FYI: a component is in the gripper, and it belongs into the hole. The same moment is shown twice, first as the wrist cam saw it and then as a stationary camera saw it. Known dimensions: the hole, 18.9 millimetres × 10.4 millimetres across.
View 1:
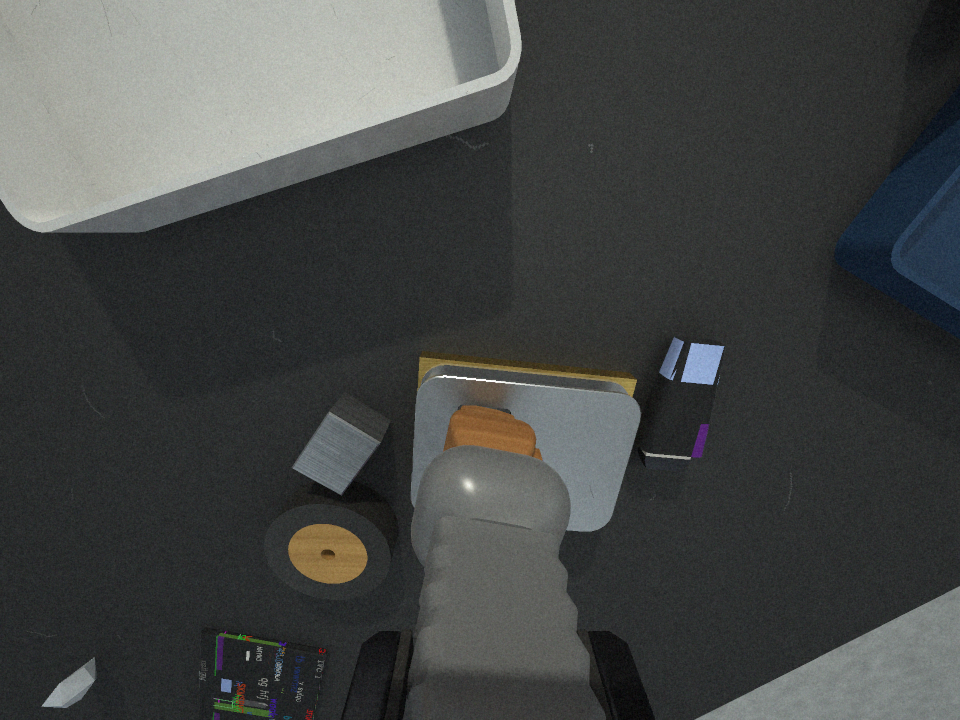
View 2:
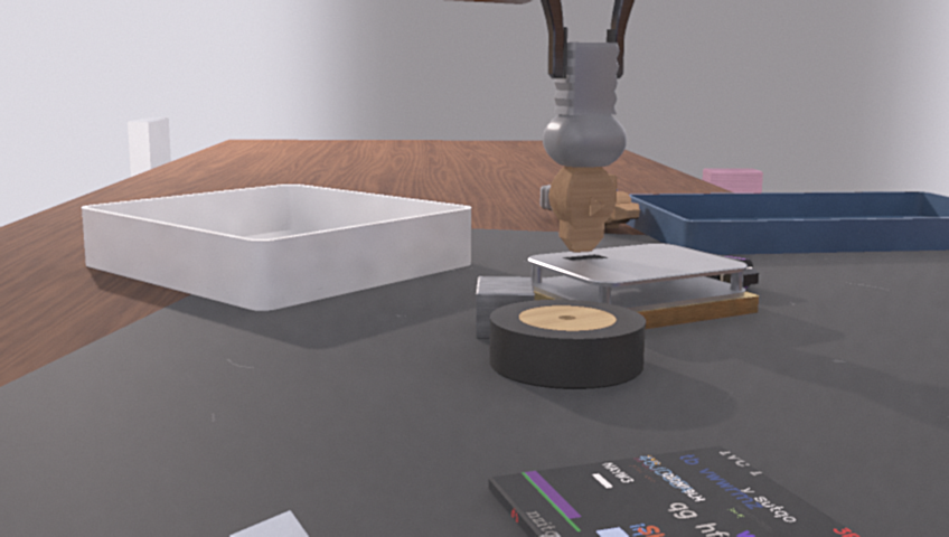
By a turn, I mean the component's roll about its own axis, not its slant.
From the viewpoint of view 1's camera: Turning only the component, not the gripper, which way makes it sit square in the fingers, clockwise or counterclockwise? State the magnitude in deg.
counterclockwise, 12 deg
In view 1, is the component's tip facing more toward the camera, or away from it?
away
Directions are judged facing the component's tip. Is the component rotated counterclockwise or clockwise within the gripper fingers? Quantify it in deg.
counterclockwise, 12 deg
